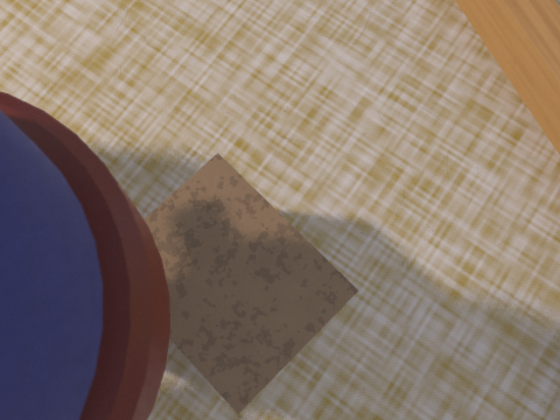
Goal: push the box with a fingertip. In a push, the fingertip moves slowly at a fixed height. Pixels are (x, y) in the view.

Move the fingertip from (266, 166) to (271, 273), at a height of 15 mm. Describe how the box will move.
It slides, and turns clockwise by about 25° (seen from above).
